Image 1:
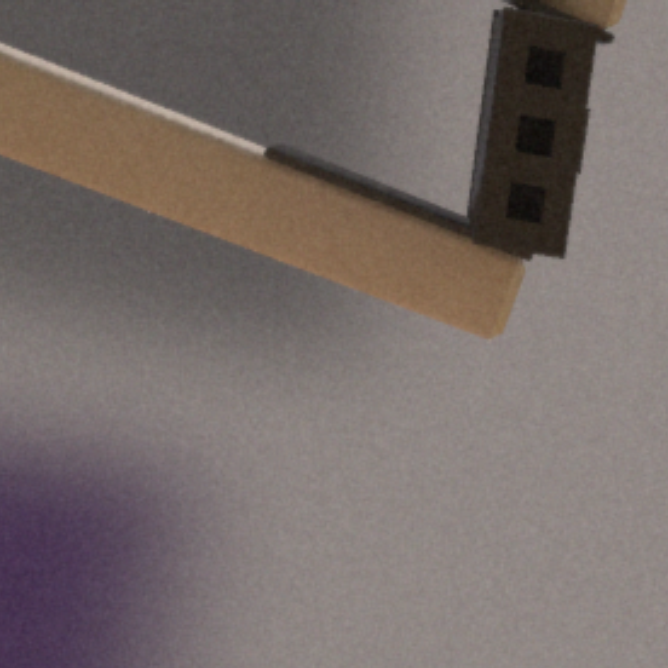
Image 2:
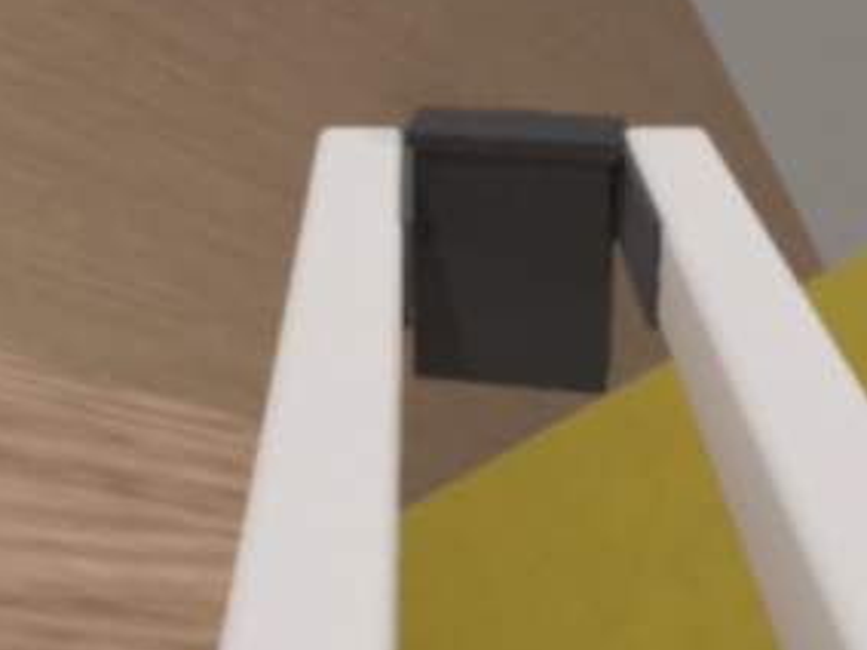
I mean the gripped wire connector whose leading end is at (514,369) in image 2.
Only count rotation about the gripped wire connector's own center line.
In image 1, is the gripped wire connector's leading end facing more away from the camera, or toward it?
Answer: Toward

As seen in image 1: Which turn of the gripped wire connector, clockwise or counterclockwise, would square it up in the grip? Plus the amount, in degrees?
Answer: 12° clockwise

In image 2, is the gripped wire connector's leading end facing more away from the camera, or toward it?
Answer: Away
